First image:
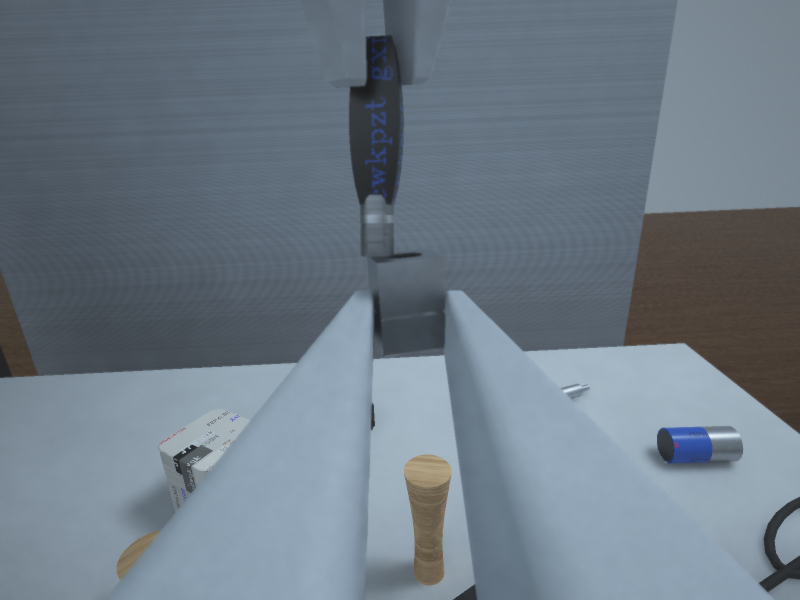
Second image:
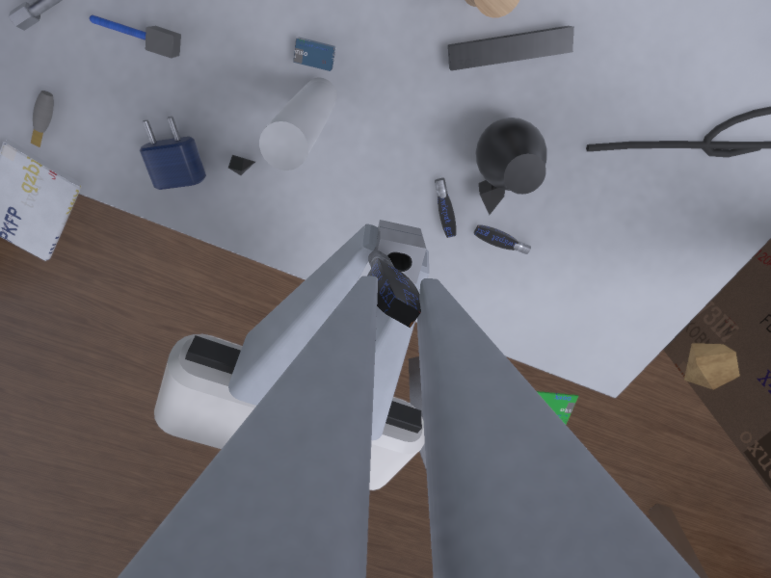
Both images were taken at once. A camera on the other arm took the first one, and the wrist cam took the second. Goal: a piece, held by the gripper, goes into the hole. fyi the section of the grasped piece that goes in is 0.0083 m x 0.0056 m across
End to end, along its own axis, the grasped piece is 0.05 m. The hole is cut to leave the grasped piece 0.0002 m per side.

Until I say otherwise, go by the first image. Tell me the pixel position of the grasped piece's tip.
(377, 256)

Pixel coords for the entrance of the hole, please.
(403, 255)

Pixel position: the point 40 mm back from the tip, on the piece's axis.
(376, 85)

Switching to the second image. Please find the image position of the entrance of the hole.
(398, 261)

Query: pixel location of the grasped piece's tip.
(379, 260)

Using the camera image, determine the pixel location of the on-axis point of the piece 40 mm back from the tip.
(397, 299)

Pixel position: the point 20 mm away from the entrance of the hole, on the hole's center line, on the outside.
(401, 285)

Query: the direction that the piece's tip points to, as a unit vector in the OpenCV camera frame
[-0.12, -0.33, 0.93]

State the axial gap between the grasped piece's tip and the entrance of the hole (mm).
0.6 mm

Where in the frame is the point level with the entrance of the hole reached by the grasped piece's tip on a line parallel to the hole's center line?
(379, 259)

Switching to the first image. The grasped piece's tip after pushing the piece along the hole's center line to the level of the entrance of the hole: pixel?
(377, 258)

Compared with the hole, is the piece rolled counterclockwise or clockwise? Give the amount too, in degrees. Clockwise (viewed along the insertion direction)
clockwise, 21°

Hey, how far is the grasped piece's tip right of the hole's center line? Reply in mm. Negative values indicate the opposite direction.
-6.6

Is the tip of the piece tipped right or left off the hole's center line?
left

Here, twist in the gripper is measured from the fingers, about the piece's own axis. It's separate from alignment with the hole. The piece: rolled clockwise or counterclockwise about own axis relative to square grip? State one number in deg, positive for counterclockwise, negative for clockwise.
-31

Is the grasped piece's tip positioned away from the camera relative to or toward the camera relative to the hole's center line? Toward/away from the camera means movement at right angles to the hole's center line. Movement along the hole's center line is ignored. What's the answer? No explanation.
toward

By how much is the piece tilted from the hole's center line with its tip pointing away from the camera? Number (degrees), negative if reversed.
-8

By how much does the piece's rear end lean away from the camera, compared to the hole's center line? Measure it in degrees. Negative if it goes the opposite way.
8

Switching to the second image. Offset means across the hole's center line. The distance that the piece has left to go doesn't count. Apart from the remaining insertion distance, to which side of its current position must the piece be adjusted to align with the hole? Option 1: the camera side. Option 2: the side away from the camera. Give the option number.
2

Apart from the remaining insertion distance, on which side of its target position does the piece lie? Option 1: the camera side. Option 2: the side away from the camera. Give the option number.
1

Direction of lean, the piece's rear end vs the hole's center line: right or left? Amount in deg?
right, 7°

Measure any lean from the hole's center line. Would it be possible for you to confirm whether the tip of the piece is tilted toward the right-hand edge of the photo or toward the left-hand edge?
It is tilted toward the left-hand edge.

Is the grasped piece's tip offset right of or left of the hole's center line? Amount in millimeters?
left, 6.7 mm

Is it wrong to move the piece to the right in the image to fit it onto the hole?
No
